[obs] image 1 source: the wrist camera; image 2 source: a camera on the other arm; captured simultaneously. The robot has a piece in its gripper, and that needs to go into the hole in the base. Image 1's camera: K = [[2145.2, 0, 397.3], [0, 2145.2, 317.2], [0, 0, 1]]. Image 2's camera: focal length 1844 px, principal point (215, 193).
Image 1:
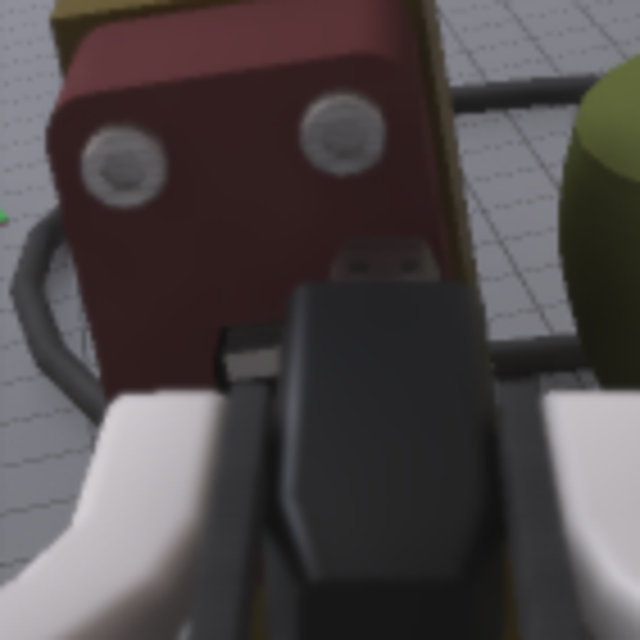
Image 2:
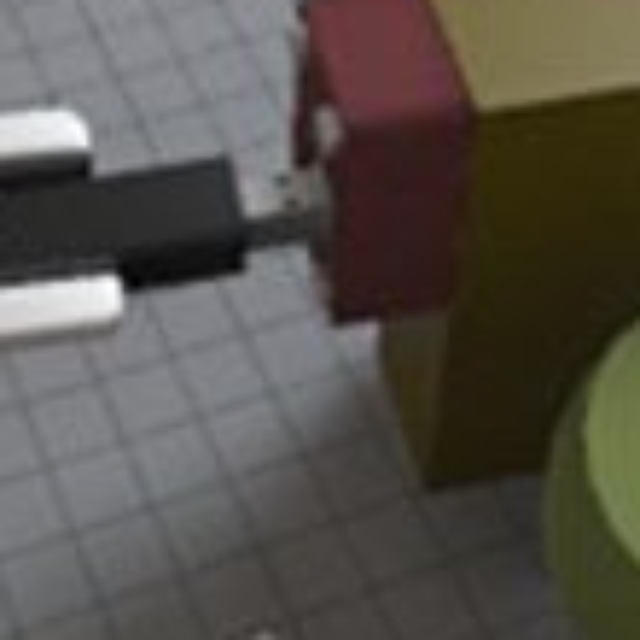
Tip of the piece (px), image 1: (384, 279)
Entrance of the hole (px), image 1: (268, 367)
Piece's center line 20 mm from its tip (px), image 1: (385, 407)
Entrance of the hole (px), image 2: (314, 174)
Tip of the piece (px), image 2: (327, 199)
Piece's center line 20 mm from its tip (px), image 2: (177, 224)
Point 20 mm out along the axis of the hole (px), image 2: (171, 198)
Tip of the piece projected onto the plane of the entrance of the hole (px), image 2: (334, 198)
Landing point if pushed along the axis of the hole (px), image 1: (384, 274)
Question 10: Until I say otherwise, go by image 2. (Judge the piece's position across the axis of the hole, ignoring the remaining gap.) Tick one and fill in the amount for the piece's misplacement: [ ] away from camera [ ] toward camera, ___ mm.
Toward camera, 11.1 mm
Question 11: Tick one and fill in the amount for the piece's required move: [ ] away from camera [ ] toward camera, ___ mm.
Away from camera, 11.1 mm
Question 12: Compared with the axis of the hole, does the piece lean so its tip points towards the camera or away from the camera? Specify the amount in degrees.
0 deg
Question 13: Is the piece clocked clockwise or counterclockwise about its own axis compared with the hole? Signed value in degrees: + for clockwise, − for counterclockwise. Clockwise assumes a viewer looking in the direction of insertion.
9
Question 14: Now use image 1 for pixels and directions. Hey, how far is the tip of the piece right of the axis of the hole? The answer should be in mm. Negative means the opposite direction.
8.3
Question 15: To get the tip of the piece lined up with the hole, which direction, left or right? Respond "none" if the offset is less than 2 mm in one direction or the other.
Left
